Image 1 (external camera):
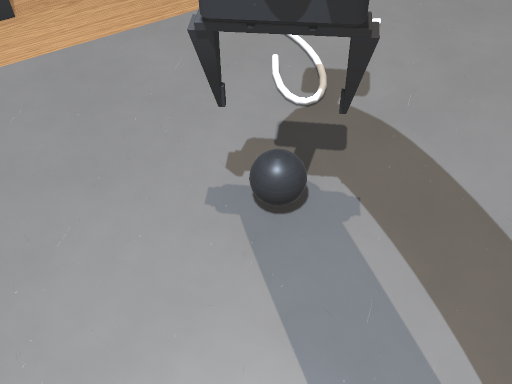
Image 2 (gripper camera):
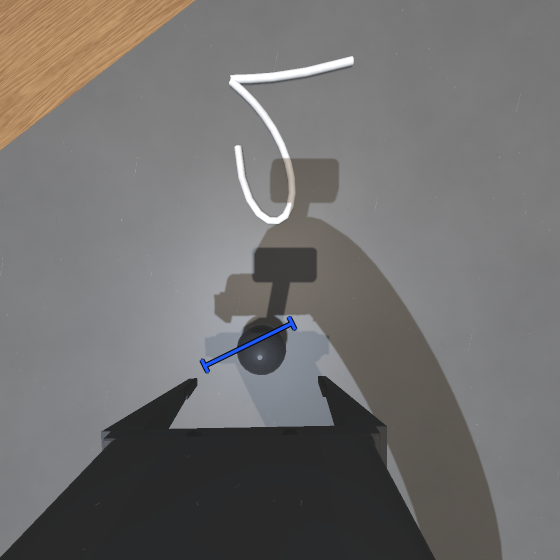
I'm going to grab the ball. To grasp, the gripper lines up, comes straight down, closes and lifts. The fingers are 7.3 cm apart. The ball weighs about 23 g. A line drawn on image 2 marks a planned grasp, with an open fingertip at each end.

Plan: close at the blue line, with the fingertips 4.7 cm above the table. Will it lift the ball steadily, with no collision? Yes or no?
No
